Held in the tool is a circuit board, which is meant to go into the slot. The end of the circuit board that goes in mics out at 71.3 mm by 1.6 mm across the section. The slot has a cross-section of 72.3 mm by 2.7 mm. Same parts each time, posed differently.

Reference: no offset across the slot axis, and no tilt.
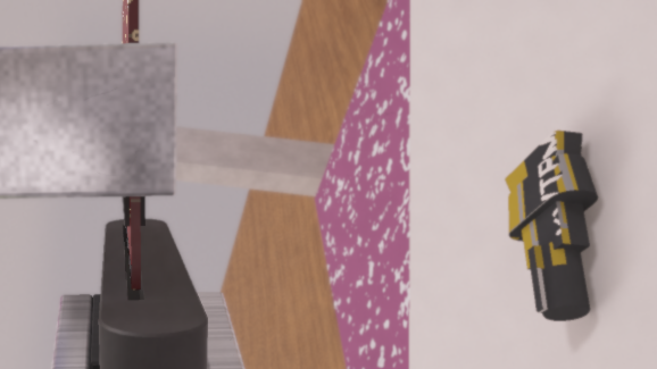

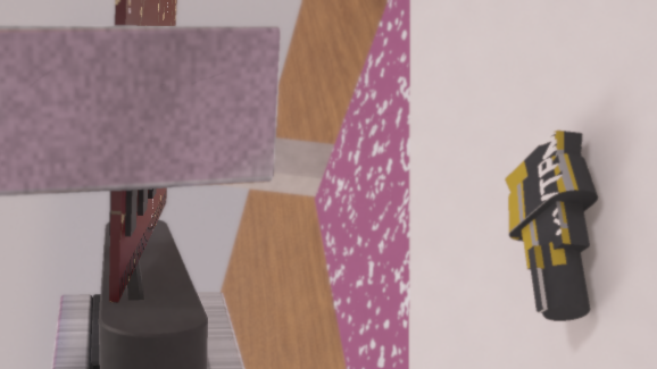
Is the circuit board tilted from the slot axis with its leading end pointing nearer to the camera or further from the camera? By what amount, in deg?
further, 5 degrees

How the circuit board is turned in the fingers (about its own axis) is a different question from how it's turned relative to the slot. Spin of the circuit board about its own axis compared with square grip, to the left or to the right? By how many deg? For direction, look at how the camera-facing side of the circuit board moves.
left, 25 degrees

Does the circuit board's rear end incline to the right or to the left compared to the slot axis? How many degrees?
right, 2 degrees

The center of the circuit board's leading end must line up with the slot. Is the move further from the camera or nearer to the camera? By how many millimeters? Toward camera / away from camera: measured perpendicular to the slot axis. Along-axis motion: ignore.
further, 5 mm

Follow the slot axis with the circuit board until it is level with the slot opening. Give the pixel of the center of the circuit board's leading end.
(144, 258)

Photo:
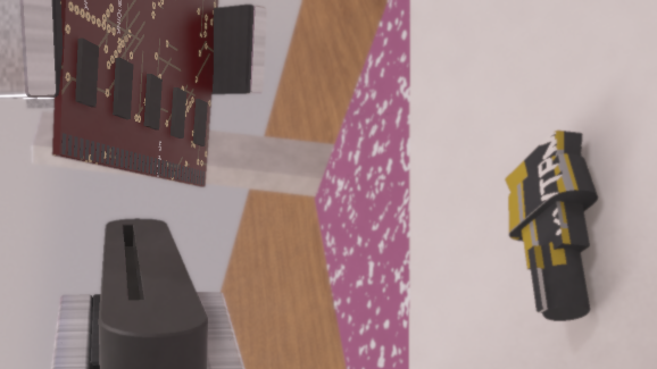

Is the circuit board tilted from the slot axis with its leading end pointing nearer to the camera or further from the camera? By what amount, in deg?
nearer, 10 degrees

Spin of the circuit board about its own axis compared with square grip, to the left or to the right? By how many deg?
right, 8 degrees

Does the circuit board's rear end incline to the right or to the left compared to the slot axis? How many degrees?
right, 4 degrees

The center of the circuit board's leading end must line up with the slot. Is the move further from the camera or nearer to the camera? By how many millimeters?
nearer, 8 mm

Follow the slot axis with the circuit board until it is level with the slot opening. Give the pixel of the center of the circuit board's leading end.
(144, 246)

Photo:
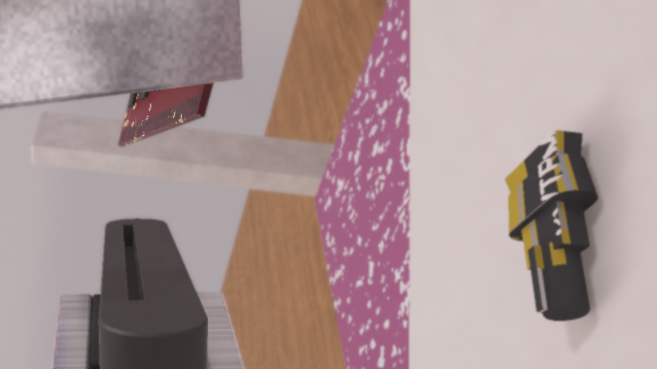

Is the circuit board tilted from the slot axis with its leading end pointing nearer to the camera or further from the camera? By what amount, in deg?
nearer, 12 degrees

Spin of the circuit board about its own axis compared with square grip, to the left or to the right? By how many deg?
right, 8 degrees

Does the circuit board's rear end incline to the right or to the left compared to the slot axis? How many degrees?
right, 15 degrees

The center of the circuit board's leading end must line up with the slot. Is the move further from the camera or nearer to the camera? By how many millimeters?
nearer, 19 mm

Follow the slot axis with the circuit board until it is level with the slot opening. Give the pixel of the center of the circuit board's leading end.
(151, 236)

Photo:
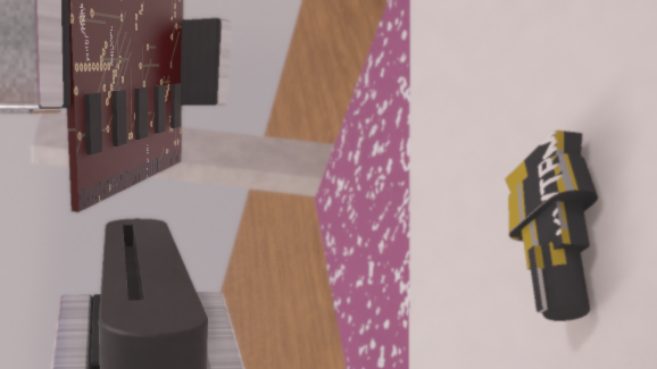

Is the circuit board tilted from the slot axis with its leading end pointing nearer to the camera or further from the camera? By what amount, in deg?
further, 2 degrees

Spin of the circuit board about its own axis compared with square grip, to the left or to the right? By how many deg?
right, 8 degrees

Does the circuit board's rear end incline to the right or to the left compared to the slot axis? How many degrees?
0 degrees

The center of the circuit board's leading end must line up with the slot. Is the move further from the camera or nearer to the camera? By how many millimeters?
nearer, 14 mm

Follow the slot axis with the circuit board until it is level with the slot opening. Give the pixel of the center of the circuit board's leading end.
(137, 240)

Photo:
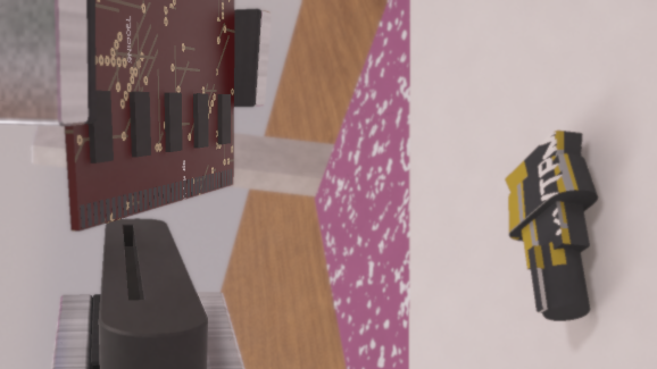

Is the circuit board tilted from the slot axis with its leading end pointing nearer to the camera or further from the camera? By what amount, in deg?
nearer, 2 degrees

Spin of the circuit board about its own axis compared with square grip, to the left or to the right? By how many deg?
0 degrees

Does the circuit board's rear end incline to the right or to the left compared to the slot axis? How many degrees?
left, 2 degrees

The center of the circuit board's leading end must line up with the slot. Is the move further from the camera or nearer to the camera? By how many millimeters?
further, 10 mm

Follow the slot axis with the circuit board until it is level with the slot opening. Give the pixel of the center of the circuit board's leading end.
(169, 263)

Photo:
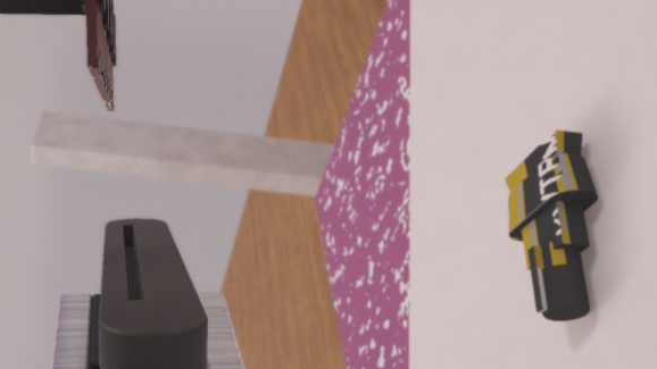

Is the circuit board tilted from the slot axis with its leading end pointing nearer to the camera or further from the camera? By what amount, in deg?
nearer, 6 degrees

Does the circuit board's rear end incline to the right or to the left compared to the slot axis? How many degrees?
0 degrees

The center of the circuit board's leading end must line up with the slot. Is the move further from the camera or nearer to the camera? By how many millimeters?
0 mm

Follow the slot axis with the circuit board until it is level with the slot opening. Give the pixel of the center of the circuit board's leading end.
(107, 253)

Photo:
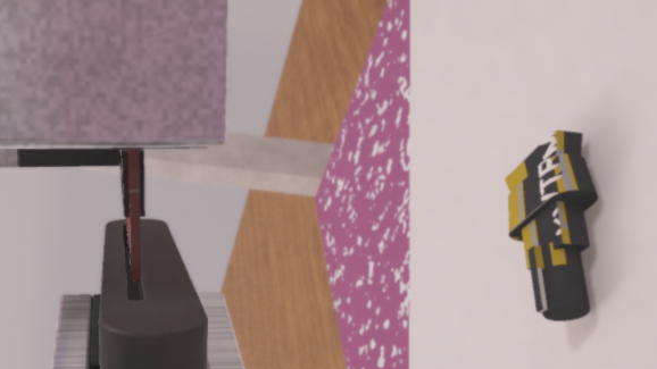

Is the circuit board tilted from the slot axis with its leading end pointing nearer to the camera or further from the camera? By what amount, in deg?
0 degrees

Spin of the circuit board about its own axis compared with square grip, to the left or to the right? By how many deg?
left, 10 degrees

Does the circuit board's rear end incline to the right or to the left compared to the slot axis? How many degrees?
0 degrees

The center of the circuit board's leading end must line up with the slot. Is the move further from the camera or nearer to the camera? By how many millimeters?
0 mm

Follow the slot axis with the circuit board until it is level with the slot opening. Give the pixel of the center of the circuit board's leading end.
(131, 253)
